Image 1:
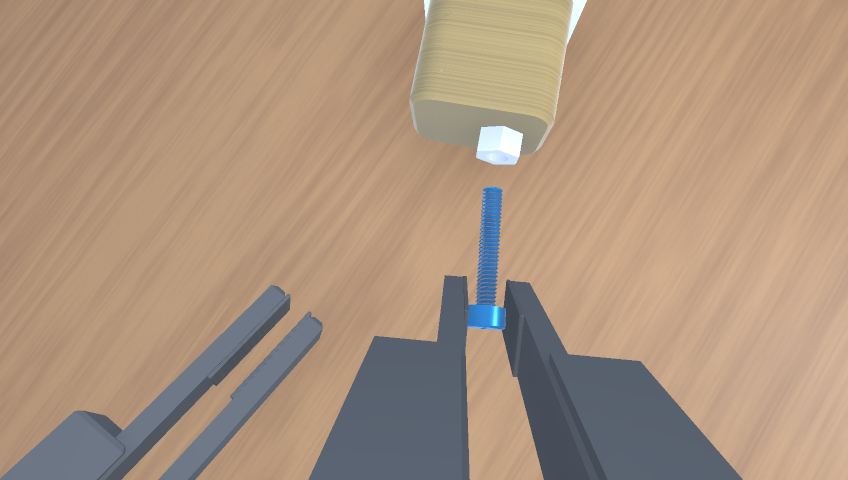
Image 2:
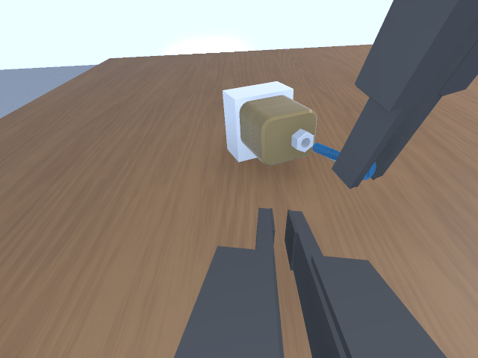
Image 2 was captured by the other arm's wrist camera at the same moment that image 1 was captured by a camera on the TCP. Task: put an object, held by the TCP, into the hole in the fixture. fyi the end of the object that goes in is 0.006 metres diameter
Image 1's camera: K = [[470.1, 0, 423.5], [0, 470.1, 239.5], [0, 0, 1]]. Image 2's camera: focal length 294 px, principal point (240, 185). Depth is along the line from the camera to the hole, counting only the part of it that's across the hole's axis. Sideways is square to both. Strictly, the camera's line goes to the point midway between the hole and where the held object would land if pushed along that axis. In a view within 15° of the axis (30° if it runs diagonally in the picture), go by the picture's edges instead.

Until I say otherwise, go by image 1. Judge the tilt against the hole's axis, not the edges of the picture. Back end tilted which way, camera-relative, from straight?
Toward the camera.
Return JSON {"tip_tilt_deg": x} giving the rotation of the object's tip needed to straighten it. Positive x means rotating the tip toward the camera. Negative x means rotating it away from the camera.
{"tip_tilt_deg": 5}
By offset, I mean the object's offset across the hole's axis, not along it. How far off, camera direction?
1.6 mm too close to the camera.
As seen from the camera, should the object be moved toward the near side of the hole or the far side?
far
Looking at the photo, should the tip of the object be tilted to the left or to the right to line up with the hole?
To the right.
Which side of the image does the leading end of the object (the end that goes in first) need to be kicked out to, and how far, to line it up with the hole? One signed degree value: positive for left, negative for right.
-6°
